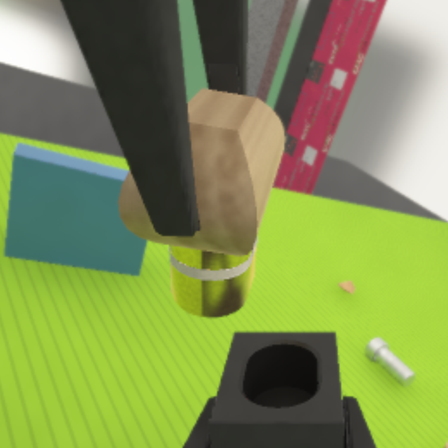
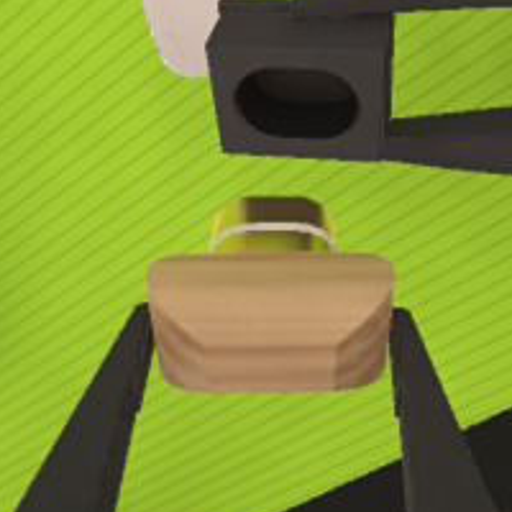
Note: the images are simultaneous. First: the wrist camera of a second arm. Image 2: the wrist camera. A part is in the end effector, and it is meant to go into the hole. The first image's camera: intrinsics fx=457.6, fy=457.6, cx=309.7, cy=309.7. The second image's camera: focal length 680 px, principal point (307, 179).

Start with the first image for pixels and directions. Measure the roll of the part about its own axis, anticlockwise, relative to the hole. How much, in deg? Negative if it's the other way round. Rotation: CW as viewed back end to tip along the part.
-3
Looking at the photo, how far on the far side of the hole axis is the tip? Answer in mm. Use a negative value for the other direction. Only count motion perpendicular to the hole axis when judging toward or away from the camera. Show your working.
The first image: tip at (215, 284), hole at (281, 370)
The second image: tip at (274, 226), hole at (296, 107)
Let g be the gap along the axis, d the offset away from the first image's camera, and s the offset to the right in the first image
s ≈ -16.4 mm
In the first image it looks 23.3 mm out along the axis: 0.81 g + 0.58 d + 0.04 s = 23.3
In the second image it looks 2.6 mm across the axis (right is positive): -0.91 d - 0.42 s = 2.6
Solving: g = 26.2 mm, d = 4.7 mm
Final answer: 4.7
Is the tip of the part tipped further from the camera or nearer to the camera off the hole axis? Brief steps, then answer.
If it were straight, the part would be seen about 65° from end-on
It's seen about 54° from end-on
Its back end leans 65 - 54 = 11° nearer to the camera, so its tip points further from the camera
Final answer: further
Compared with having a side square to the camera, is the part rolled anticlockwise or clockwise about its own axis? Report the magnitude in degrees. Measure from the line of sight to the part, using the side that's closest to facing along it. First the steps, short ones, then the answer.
Across its tip, its midline runs from (181, 279) to (249, 289)
Square to the camera, that would run from (179, 283) to (249, 285)
So it's rolled about 12° clockwise
Final answer: 12° clockwise
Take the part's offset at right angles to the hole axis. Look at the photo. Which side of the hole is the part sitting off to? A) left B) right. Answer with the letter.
A
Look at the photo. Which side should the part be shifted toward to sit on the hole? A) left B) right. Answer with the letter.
B
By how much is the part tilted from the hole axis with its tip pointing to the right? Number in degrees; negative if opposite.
-7
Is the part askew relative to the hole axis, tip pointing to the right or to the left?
left
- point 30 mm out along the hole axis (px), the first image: (277, 275)
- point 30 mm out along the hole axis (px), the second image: (274, 184)
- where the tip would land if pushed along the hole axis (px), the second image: (291, 158)
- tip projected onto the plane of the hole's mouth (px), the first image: (224, 365)
